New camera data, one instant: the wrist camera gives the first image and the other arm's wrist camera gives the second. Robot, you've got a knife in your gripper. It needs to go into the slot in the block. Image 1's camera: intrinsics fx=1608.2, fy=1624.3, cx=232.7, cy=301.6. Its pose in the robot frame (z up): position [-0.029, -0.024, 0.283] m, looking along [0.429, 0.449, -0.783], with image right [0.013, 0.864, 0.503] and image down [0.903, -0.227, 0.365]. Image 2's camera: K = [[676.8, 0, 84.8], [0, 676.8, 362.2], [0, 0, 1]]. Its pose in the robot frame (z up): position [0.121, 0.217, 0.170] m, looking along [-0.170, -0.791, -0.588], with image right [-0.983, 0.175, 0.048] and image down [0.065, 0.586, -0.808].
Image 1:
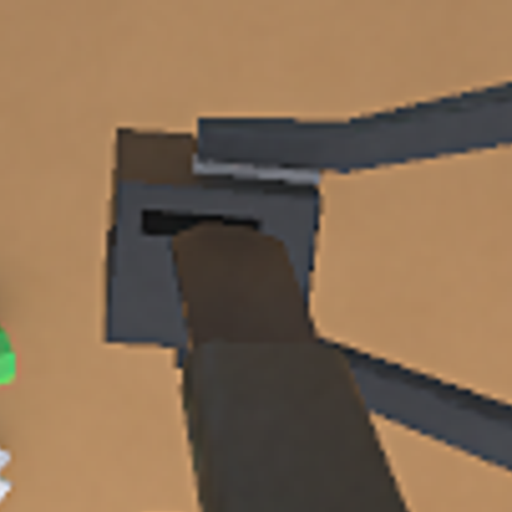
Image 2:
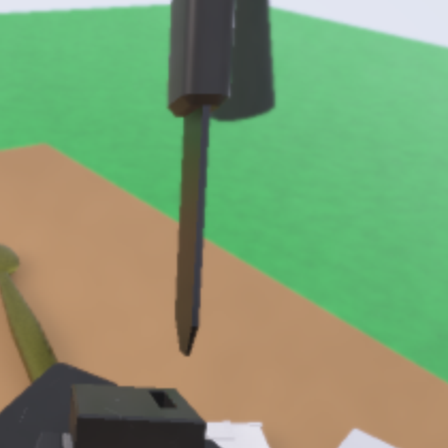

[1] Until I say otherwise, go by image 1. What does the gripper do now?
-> Swing the knife's tail end 3.2° toward the viewer, pivoting on its leading end. Roll it 2.1° clockwise, as seen from its tail end. Shift the knife 3 mm to the left and 3 mm away from the viewer. Then push it straight in.
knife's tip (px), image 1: [221, 226]
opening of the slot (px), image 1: [200, 227]
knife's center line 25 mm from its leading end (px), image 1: [238, 285]
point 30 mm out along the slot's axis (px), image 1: [210, 286]
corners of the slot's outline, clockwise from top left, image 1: [142, 209], [261, 219], [258, 244], [140, 234]
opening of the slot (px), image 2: [162, 399]
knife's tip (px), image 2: [184, 354]
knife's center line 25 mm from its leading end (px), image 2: [189, 248]
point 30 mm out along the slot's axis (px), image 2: [172, 276]
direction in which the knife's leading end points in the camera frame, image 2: [-0.02, 0.98, 0.20]
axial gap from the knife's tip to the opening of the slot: 12 mm
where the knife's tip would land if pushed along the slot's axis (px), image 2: [180, 401]
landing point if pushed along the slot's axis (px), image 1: [217, 205]

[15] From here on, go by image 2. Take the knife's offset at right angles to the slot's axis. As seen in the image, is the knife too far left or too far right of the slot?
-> Too far right

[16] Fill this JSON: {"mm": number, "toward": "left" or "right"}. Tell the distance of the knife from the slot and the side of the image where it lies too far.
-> {"mm": 4, "toward": "right"}
